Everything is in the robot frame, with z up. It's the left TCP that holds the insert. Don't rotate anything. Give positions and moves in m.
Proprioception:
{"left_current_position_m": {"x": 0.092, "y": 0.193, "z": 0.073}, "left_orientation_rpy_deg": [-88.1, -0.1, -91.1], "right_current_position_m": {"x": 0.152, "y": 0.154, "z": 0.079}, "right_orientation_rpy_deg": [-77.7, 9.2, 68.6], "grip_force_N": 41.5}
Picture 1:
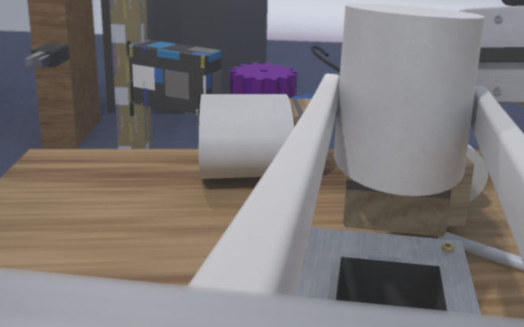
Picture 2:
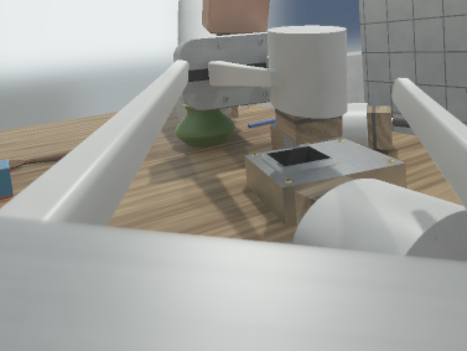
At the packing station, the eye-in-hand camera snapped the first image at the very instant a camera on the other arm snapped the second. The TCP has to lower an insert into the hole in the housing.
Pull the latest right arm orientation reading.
[-77.7, 9.2, 68.6]
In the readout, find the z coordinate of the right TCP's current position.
0.079 m
